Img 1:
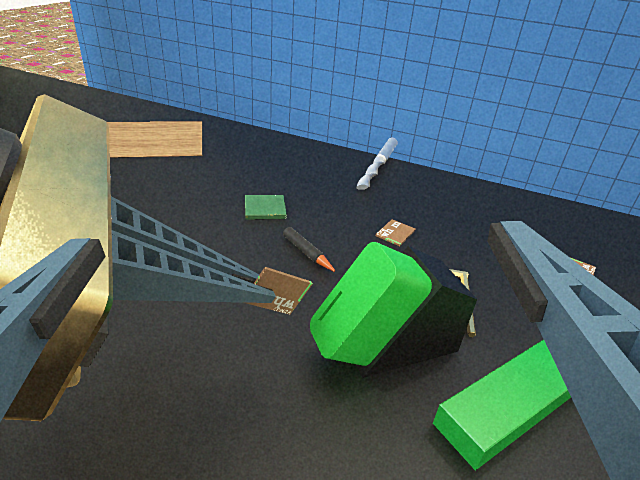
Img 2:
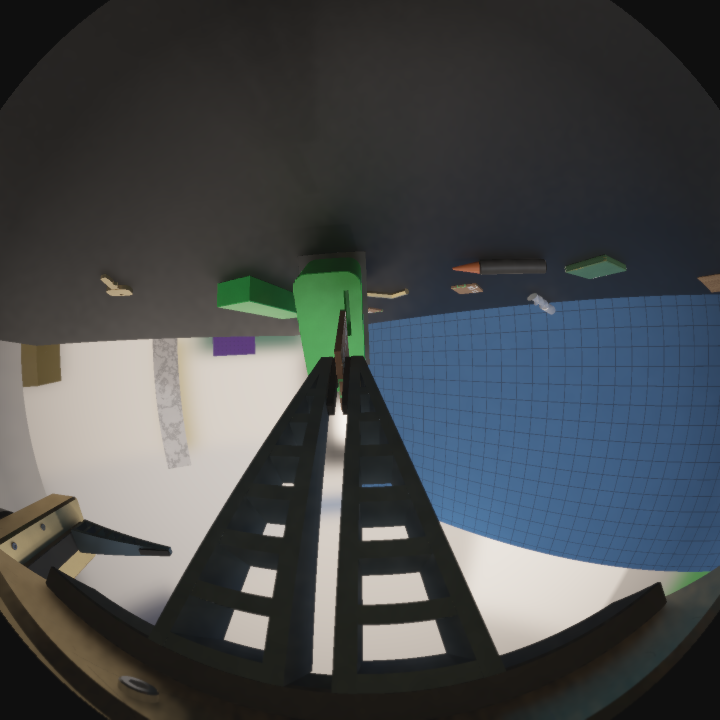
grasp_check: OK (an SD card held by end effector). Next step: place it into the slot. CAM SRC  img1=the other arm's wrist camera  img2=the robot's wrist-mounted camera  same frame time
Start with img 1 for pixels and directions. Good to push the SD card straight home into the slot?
Yes. It's lined up and straight, so guide it straight in.
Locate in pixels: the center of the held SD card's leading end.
(300, 298)
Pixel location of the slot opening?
(330, 306)
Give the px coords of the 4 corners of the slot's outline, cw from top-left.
(340, 290), (342, 293), (319, 322), (318, 319)
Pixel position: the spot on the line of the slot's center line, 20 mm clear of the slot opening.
(304, 299)
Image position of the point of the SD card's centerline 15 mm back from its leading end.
(279, 292)
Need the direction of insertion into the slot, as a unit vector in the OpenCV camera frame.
[0.75, 0.30, 0.58]
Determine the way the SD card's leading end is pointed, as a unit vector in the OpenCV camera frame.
[0.75, 0.30, 0.58]
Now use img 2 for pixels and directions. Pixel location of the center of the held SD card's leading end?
(345, 335)
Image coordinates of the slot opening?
(347, 313)
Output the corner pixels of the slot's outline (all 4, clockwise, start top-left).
(343, 290), (348, 290), (351, 335), (346, 335)
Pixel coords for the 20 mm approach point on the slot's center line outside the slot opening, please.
(345, 332)
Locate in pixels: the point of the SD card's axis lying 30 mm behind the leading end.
(341, 379)
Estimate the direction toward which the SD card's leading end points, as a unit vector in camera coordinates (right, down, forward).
[0.00, -0.55, 0.83]
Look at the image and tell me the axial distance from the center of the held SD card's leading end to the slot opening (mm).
22.5 mm
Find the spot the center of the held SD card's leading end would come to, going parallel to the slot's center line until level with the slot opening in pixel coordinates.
(347, 313)
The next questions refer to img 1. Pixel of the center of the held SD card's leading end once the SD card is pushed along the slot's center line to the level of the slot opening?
(330, 306)
